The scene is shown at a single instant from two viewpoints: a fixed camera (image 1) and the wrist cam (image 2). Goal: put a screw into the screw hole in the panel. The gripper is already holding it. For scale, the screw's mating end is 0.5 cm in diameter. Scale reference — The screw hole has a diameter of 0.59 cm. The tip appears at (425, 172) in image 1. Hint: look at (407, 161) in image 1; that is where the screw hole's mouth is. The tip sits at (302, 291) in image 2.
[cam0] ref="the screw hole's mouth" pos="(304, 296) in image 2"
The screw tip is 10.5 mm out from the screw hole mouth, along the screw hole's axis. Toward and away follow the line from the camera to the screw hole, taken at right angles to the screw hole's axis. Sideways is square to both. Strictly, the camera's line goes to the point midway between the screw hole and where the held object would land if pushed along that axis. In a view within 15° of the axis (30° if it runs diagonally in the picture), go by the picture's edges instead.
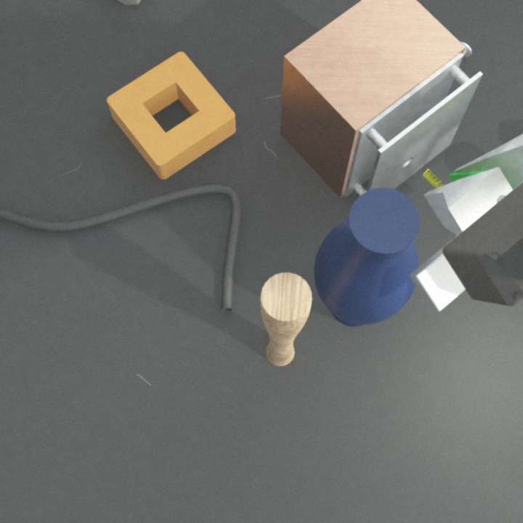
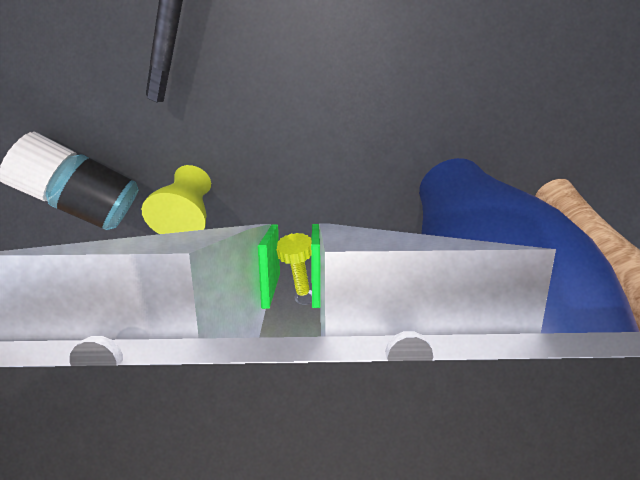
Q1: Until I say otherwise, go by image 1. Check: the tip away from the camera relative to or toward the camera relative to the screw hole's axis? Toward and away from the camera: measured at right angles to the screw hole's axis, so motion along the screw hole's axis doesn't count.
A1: toward
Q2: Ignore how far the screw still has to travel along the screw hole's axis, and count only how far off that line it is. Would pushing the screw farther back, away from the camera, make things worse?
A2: No
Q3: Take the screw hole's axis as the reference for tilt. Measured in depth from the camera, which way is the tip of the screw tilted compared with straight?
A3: Toward the camera
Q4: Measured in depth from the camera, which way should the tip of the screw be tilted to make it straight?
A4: Away from the camera
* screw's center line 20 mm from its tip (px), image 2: (294, 247)
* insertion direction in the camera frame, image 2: [0.00, 0.74, 0.68]
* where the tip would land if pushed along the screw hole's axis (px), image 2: (303, 308)
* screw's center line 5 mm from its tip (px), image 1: (432, 179)
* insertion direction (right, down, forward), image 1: [-0.64, -0.73, 0.25]
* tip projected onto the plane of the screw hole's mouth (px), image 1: (410, 156)
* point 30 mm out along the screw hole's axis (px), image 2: (301, 241)
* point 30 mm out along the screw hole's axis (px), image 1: (450, 206)
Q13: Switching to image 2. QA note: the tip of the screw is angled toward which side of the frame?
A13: Right
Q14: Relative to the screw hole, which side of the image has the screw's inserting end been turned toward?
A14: Right
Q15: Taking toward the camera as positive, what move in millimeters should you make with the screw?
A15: -5.6 mm
